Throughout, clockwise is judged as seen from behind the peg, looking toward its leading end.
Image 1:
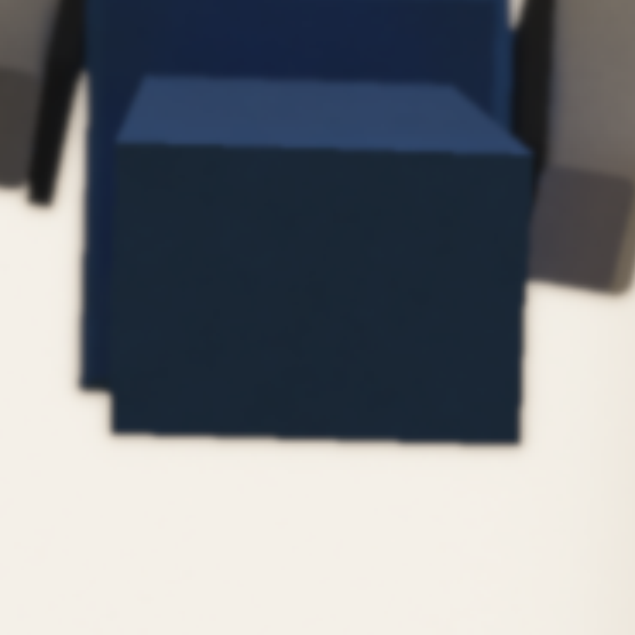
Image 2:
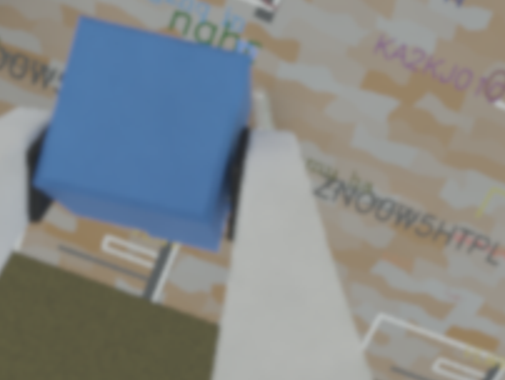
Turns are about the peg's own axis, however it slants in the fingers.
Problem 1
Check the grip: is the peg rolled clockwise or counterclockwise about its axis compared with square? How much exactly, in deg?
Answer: clockwise, 8 deg
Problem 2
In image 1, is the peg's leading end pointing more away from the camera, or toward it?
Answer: toward
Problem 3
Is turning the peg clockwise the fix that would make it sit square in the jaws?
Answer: no
